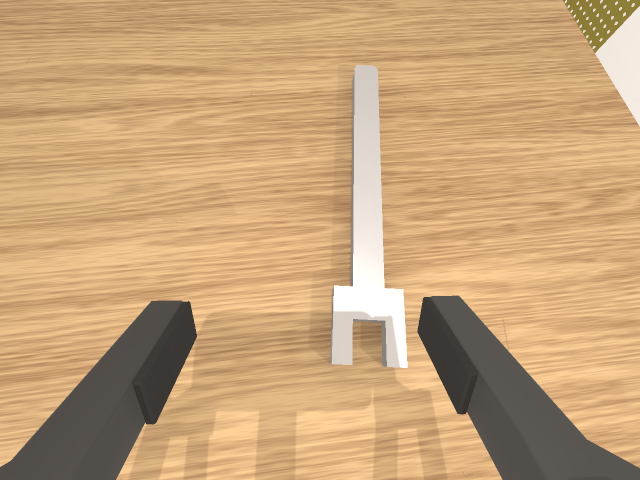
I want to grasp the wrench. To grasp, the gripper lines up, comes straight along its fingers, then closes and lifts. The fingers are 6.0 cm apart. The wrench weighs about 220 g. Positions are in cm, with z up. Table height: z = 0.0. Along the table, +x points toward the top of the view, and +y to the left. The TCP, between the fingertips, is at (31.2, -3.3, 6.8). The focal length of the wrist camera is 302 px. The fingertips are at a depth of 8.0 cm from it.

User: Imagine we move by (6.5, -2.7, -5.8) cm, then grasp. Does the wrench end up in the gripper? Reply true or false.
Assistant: true

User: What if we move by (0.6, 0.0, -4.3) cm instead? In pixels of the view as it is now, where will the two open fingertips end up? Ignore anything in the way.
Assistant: (233, 315) and (381, 312)
